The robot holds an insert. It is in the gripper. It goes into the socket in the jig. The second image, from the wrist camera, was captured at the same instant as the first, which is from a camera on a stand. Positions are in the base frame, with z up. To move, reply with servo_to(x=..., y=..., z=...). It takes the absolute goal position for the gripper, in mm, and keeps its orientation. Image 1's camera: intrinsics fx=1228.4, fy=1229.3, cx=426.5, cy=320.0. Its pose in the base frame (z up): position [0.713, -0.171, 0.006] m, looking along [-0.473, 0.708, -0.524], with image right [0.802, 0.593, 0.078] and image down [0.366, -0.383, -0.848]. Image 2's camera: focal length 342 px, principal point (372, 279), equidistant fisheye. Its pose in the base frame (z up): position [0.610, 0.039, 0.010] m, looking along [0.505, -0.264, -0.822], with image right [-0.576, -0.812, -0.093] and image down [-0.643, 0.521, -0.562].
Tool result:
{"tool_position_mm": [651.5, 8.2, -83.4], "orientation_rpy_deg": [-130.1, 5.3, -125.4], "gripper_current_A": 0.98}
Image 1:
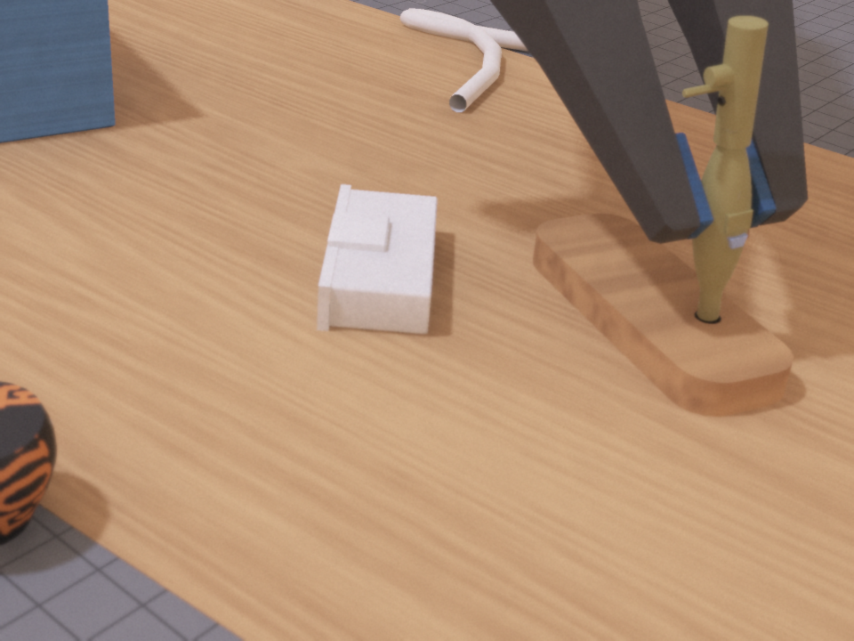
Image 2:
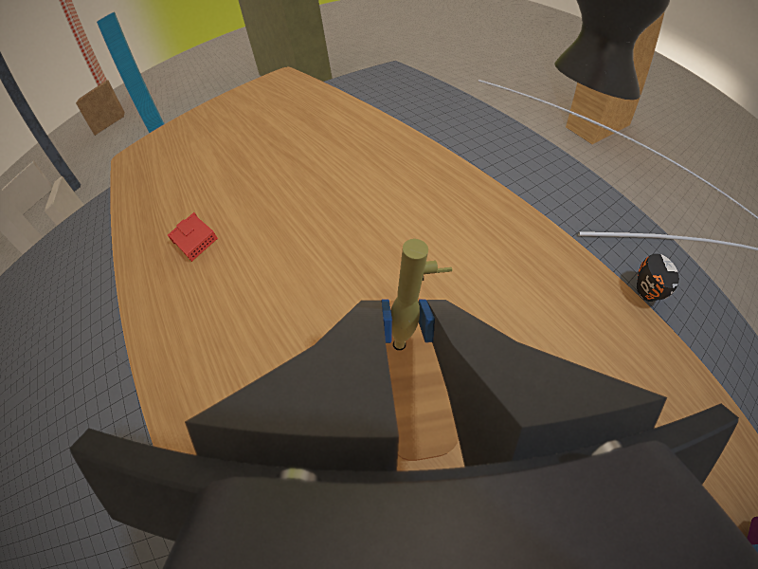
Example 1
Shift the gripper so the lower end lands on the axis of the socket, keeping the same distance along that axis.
servo_to(x=651.5, y=8.2, z=-83.4)

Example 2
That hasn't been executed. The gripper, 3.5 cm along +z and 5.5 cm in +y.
servo_to(x=651.5, y=63.2, z=-48.4)
